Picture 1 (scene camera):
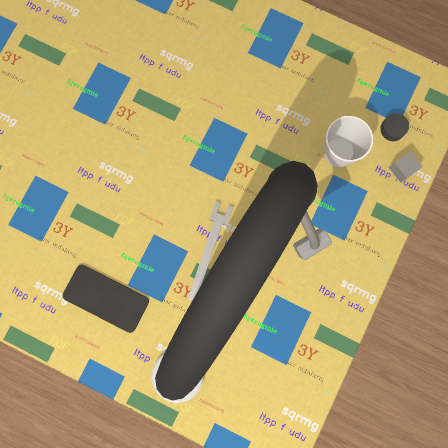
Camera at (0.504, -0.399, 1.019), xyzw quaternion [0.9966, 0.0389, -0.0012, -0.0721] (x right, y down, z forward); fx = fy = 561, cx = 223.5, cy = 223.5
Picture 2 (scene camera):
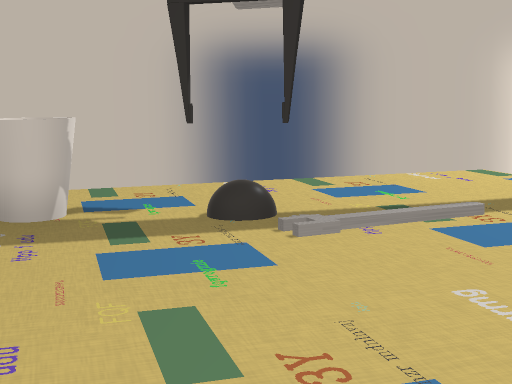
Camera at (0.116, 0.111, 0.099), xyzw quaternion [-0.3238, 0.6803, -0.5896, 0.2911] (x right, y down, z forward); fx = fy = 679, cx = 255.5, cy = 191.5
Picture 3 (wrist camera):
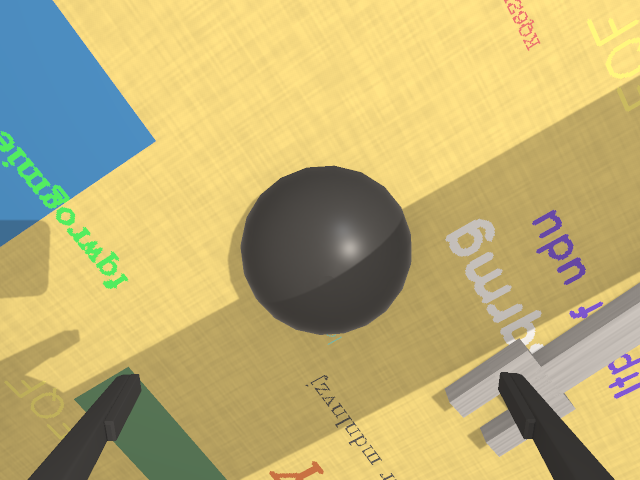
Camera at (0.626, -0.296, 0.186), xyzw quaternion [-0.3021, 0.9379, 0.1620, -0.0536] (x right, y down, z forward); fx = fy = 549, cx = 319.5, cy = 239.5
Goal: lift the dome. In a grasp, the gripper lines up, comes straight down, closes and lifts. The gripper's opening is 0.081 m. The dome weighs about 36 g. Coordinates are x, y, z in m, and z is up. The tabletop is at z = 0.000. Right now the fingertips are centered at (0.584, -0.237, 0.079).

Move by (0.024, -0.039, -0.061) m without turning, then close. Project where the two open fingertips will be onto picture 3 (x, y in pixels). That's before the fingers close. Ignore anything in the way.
(197, 137) and (465, 136)

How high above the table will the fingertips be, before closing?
0.019 m

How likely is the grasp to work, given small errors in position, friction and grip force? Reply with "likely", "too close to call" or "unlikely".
unlikely

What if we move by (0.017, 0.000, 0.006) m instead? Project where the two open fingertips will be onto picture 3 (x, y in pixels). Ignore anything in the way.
(61, 359) and (447, 357)

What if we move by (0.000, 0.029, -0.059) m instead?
(152, 339) and (388, 338)

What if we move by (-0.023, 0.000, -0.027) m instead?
(242, 367) and (530, 365)

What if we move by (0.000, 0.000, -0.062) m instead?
(197, 274) and (440, 272)
